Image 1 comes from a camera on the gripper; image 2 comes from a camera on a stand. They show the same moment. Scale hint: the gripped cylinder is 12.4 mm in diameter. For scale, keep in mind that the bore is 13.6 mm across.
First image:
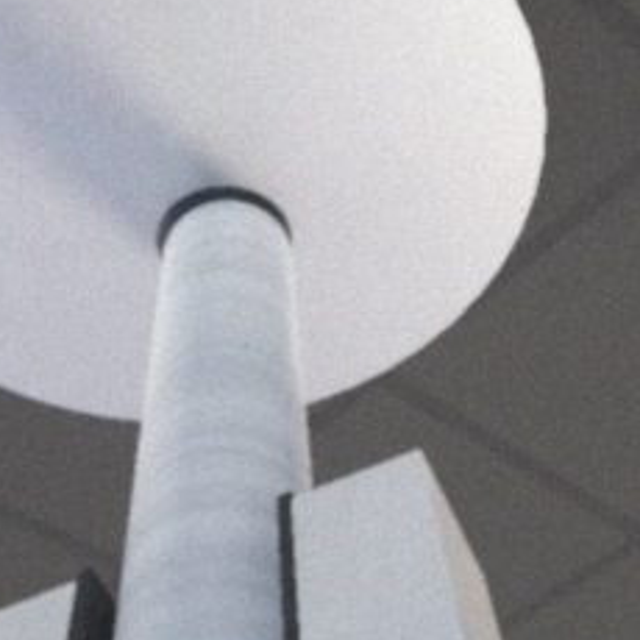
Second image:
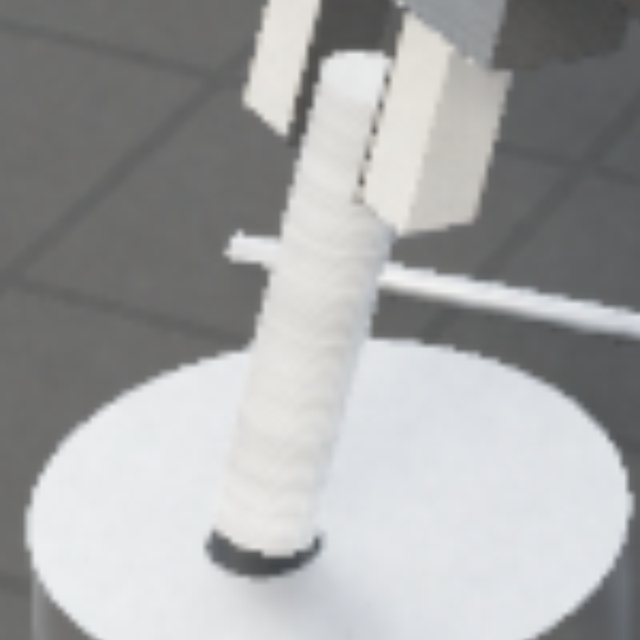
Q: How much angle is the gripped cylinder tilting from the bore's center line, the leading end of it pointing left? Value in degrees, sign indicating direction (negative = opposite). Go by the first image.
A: -0.9
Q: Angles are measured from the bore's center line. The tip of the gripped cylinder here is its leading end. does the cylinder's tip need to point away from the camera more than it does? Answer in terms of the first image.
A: no
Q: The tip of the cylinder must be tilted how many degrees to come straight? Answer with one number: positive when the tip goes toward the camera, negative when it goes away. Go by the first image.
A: +14.3°
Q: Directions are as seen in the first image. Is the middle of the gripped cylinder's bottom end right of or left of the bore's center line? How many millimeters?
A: Right, 0.3 mm
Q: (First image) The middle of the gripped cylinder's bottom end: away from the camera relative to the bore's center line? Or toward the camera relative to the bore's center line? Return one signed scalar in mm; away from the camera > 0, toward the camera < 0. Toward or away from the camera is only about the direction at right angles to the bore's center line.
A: 0.0
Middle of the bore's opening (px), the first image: (224, 240)
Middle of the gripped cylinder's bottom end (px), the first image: (227, 259)
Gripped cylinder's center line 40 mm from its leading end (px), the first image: (222, 521)
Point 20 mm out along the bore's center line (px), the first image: (225, 387)
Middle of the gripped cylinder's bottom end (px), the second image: (264, 523)
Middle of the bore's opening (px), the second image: (264, 542)
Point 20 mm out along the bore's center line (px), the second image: (259, 398)
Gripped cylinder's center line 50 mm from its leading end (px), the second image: (359, 145)
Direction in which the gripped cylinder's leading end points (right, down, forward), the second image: [-0.26, 0.92, 0.31]
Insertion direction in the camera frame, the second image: [-0.03, 0.91, 0.40]
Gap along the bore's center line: 3.0 mm
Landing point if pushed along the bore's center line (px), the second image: (264, 544)
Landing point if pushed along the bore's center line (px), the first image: (227, 240)
